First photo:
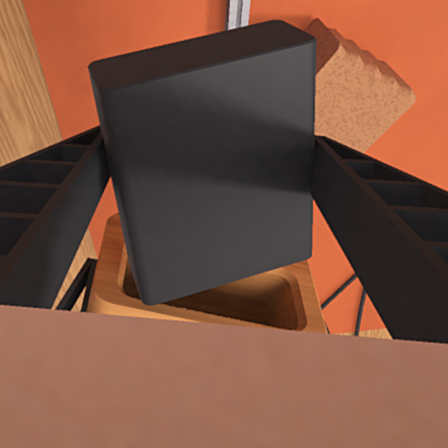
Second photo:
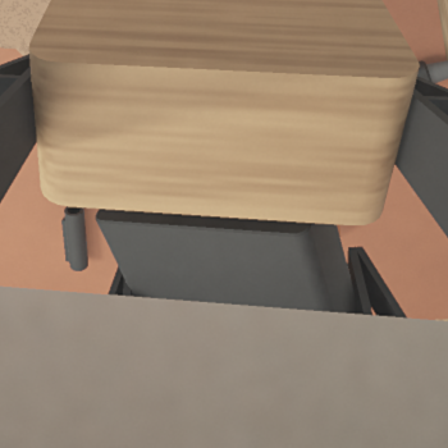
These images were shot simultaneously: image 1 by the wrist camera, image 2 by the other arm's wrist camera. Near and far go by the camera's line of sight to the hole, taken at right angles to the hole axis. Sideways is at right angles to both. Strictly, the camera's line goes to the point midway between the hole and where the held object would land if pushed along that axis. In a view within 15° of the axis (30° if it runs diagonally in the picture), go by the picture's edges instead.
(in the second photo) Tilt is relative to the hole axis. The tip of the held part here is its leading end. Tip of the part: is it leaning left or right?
Left.
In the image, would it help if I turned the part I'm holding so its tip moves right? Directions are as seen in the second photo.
Yes
